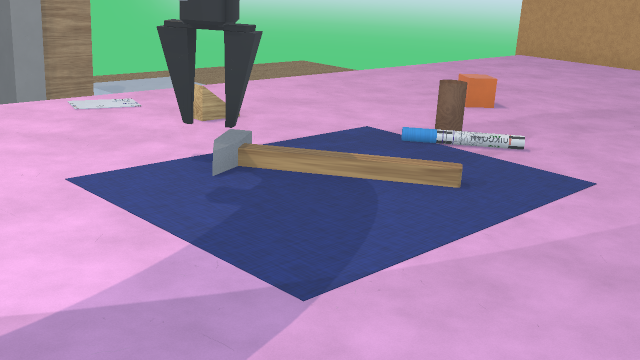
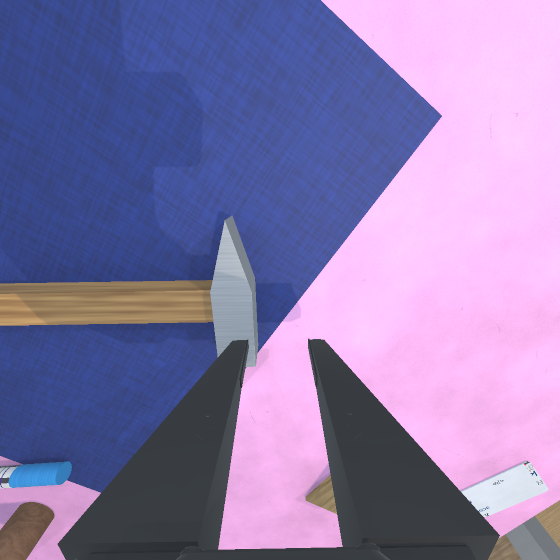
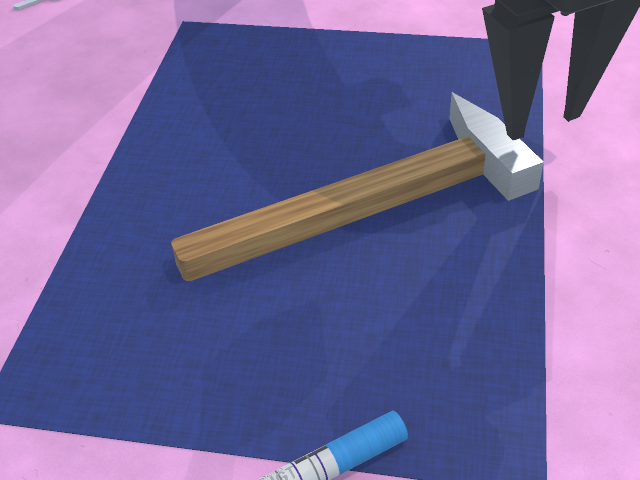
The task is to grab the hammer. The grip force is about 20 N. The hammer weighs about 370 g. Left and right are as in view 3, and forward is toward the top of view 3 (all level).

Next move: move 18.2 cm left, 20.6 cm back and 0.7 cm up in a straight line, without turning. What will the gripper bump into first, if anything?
Nothing
